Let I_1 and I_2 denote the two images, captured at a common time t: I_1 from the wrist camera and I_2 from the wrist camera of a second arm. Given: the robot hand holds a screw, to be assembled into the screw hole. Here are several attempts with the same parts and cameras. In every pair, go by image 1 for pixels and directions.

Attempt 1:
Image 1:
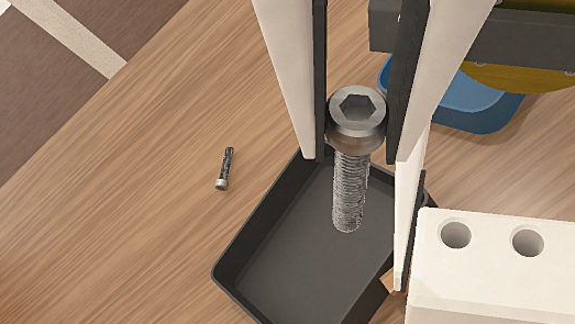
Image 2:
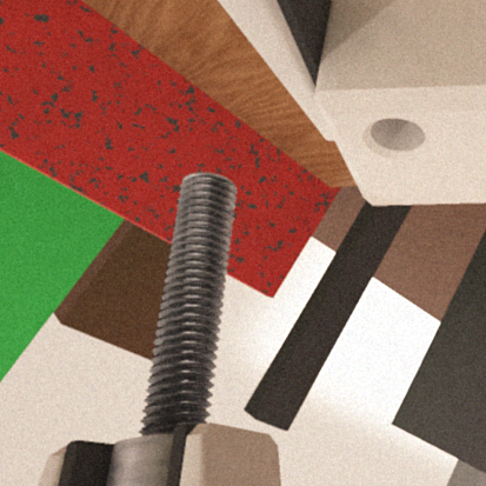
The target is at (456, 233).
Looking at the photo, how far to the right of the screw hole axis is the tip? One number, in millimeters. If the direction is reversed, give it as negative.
-30.2
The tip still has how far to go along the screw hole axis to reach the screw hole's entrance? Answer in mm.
5.7 mm

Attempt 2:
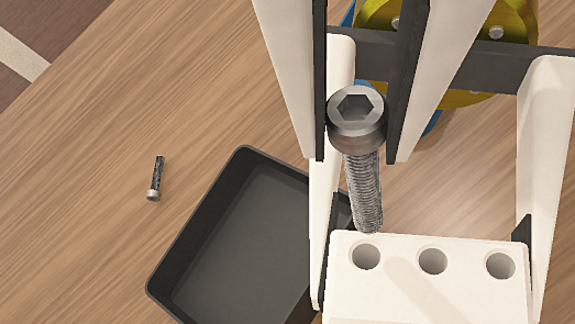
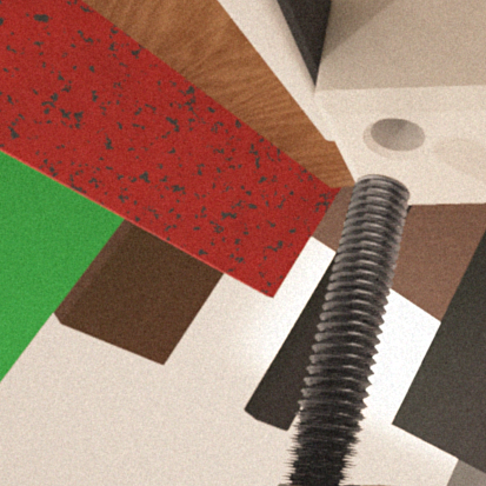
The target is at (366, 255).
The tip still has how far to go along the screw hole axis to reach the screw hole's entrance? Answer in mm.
11.7 mm

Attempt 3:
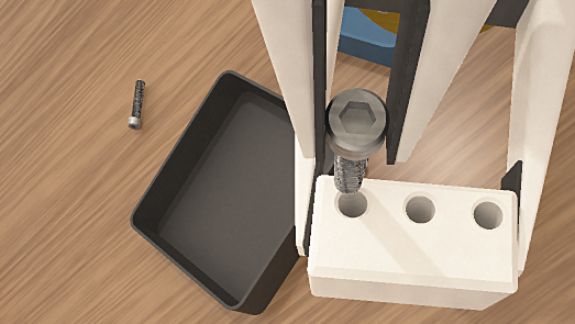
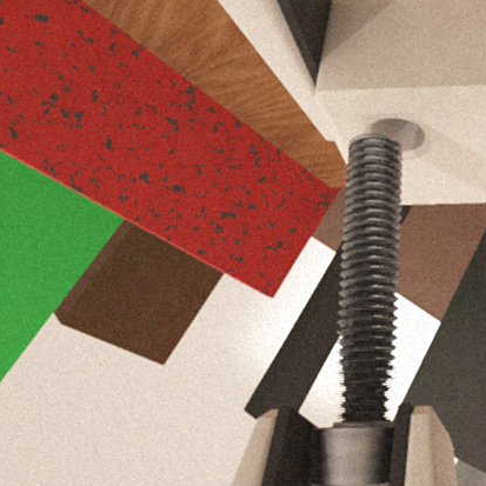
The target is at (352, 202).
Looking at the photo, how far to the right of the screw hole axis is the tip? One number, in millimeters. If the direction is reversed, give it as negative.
-2.0
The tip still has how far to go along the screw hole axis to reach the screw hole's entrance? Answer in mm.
4.2 mm

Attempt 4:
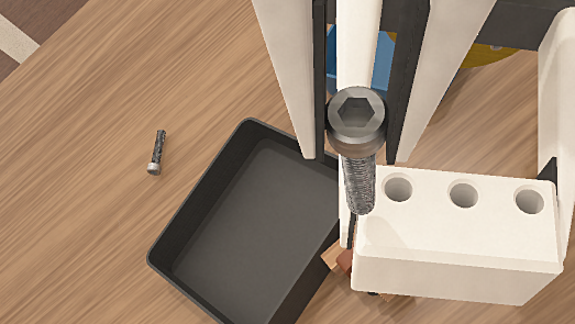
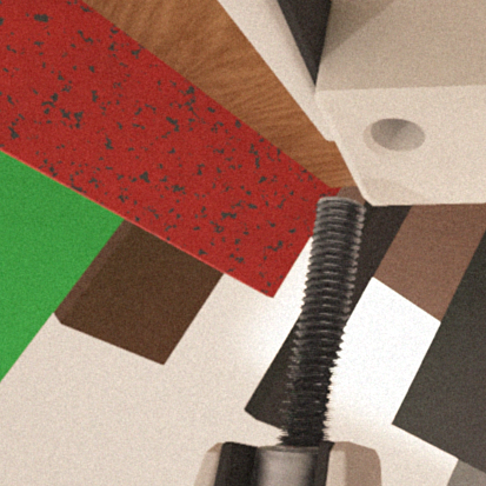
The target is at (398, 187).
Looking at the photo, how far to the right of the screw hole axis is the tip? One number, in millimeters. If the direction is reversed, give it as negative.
-9.7
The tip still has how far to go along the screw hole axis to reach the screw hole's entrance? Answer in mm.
5.7 mm

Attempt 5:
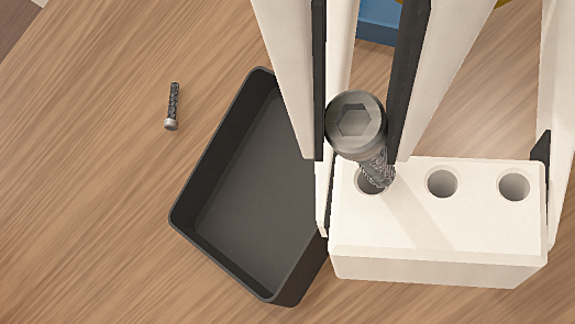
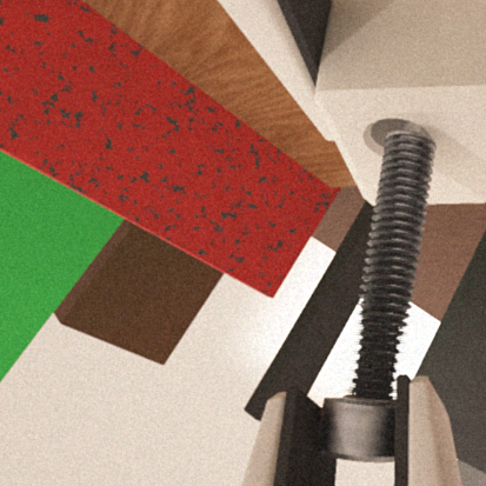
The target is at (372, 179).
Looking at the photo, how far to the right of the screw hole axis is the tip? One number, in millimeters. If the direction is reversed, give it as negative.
2.6
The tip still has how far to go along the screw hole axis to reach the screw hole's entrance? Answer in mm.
1.0 mm
